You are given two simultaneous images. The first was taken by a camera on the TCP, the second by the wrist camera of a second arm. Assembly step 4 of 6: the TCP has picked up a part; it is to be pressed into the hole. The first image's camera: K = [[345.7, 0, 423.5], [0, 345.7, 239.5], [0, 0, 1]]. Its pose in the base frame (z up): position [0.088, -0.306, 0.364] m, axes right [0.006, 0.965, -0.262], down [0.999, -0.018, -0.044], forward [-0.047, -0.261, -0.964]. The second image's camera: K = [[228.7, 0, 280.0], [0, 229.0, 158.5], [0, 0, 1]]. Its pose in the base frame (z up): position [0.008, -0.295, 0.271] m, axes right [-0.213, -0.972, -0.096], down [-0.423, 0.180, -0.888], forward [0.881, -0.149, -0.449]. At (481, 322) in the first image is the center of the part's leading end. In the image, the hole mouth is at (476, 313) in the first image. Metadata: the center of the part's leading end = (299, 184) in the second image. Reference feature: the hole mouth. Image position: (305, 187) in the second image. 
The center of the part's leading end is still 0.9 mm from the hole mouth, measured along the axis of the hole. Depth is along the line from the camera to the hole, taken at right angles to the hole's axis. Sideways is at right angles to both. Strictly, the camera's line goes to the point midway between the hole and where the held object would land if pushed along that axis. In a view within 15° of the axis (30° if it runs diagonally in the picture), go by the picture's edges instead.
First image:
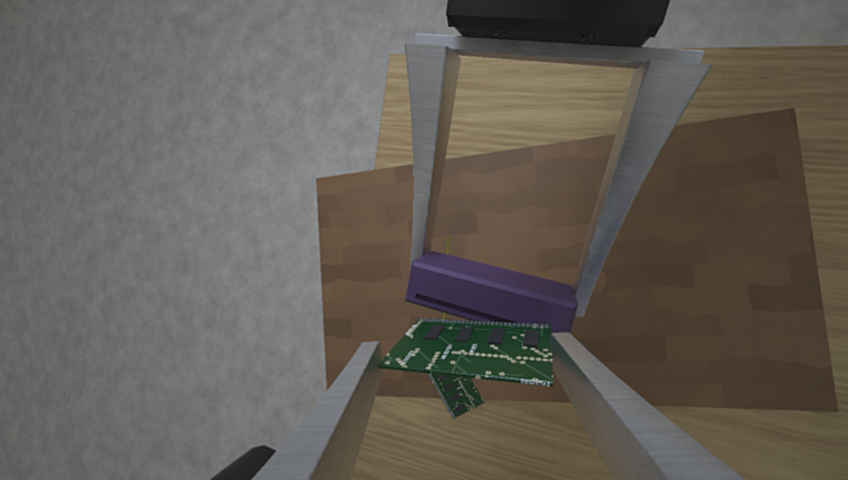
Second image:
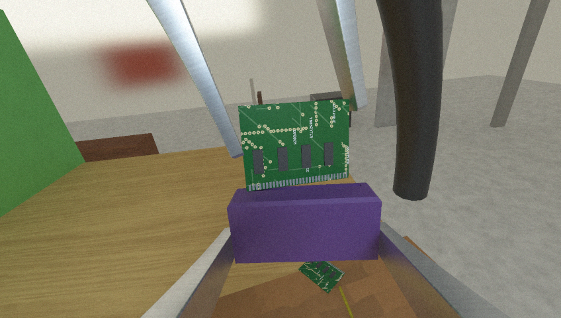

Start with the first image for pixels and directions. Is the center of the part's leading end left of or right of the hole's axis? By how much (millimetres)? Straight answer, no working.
Right, 3.9 mm
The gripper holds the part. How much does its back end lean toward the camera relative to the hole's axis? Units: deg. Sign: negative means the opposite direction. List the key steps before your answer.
Leading end at (481, 322)
30 mm back along its center line: (468, 351)
If it were straight, that would be at (469, 348)
The difference has a component of 3.9 px away from the camera
At about 2.29 px/mm, that's 3.9 / 2.29 = 1.7 mm
Its back end leans asin(1.7 / 30) = 3° that way, so its leading end points toward the camera
=> -3
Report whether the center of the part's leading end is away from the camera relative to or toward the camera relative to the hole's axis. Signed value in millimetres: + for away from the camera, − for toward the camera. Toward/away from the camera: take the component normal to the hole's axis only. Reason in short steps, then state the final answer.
The first image: leading end at (481, 322), hole at (476, 313)
The second image: leading end at (299, 184), hole at (305, 187)
Let g be the gap along the axis, d the offset away from the first image's camera, and s the offset to the right in the first image
s ≈ 3.9 mm
In the first image it looks 2.7 mm out along the axis: 0.35 g + 0.93 d - 0.03 s = 2.7
In the second image it looks 2.2 mm out along the axis: 0.91 g + 0.41 d + 0.08 s = 2.2
Solving: g = 0.9 mm, d = 2.7 mm
=> 2.7
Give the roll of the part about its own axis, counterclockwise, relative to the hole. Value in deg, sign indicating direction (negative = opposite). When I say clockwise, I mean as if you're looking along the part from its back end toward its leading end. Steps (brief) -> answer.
Across its leading end, its midline runs from (422, 319) to (548, 326)
Matched to the hole, that would run from (422, 304) to (546, 342)
So it's rolled about 15° counterclockwise
=> 15
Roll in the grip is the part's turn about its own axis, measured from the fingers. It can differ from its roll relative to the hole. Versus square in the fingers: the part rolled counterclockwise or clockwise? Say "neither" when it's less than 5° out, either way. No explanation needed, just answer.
neither
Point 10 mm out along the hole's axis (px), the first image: (473, 320)
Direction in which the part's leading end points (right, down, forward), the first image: [0.33, -0.16, 0.93]
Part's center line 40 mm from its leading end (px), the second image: (296, 116)
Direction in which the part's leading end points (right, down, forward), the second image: [0.06, 0.97, 0.24]
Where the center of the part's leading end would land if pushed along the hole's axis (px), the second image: (299, 185)
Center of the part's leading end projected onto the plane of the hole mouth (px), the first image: (481, 322)
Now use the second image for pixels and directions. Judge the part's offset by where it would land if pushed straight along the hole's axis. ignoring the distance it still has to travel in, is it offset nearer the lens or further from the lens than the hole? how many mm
further from the lens, 3.3 mm
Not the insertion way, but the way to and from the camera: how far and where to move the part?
3.3 mm closer to the camera
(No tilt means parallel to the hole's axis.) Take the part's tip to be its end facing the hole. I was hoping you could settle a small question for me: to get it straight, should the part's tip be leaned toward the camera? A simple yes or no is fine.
No
